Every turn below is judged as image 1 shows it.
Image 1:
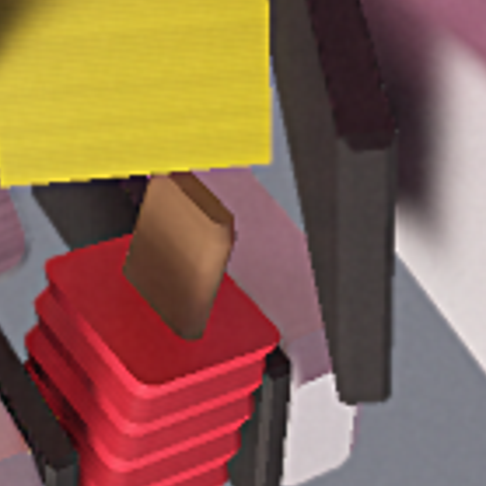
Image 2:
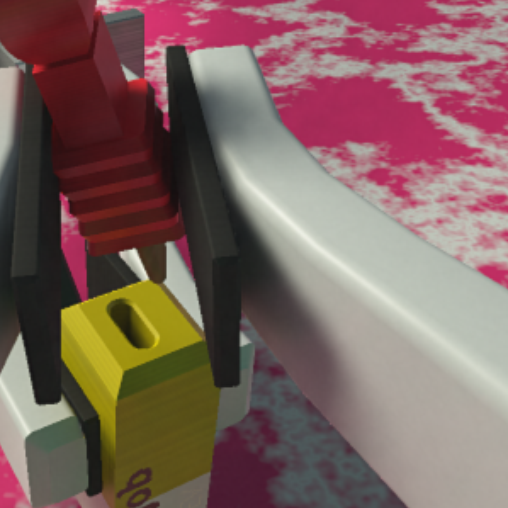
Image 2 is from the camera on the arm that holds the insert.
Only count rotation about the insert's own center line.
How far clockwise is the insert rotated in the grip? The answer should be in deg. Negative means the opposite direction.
-7

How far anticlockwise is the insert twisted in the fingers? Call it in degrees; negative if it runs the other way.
7
